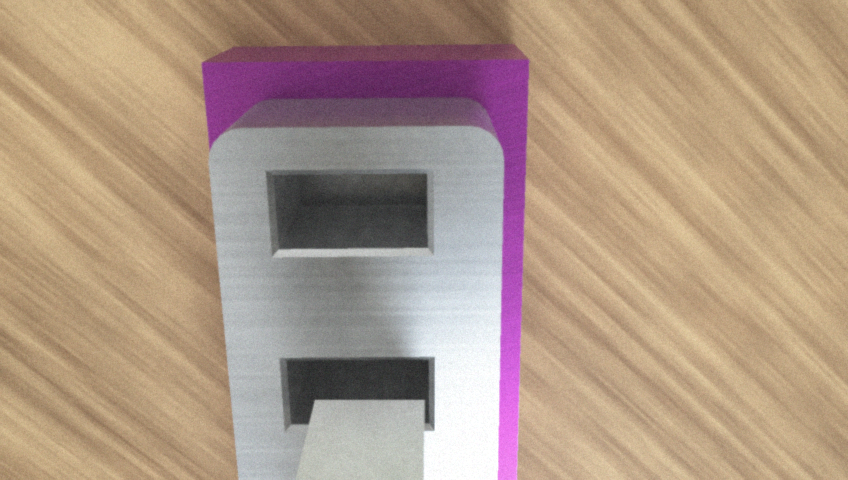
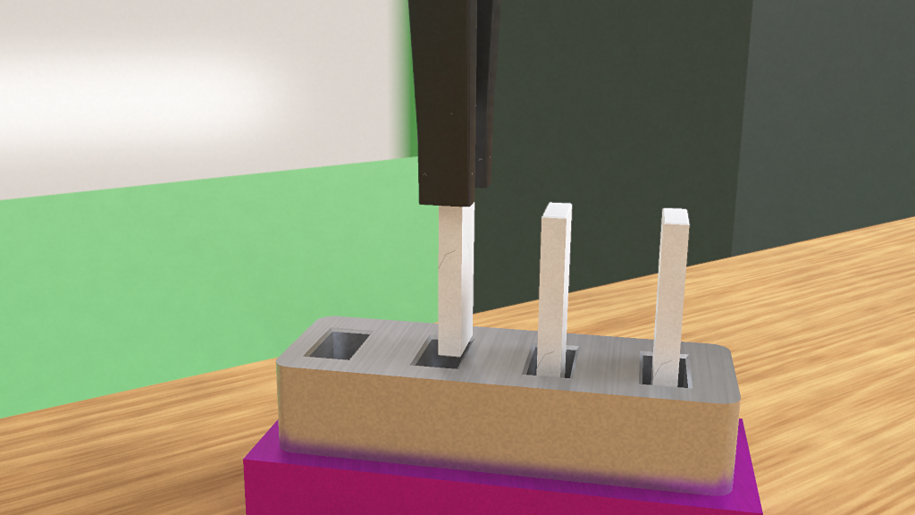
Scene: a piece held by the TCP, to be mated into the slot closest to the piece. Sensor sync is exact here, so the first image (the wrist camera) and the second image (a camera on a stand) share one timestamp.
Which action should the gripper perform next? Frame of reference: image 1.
Move the piece 2.8 mm to the left and 3.4 mm nearer to the camera. Then push it straight in.
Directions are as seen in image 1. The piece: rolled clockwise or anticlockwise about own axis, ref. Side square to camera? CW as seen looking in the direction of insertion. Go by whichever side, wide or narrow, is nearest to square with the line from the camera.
Anticlockwise
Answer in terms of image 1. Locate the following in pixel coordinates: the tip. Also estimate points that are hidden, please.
(370, 416)
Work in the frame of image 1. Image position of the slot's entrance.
(358, 395)
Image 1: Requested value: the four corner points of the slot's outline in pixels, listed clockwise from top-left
(285, 363), (428, 362), (429, 426), (290, 427)
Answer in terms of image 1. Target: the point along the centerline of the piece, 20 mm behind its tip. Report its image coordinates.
(363, 477)
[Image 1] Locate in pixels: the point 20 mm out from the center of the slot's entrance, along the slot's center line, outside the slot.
(349, 453)
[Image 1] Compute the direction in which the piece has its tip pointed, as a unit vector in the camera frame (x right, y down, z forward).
[0.00, -0.32, 0.95]
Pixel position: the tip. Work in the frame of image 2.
(455, 345)
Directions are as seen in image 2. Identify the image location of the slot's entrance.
(443, 351)
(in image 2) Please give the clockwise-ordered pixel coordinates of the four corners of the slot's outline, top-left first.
(431, 336), (470, 339), (456, 367), (413, 364)
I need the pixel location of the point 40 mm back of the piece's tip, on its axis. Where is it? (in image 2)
(456, 231)
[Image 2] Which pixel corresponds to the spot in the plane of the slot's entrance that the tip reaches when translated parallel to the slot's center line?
(455, 349)
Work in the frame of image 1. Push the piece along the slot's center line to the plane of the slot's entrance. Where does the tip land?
(370, 412)
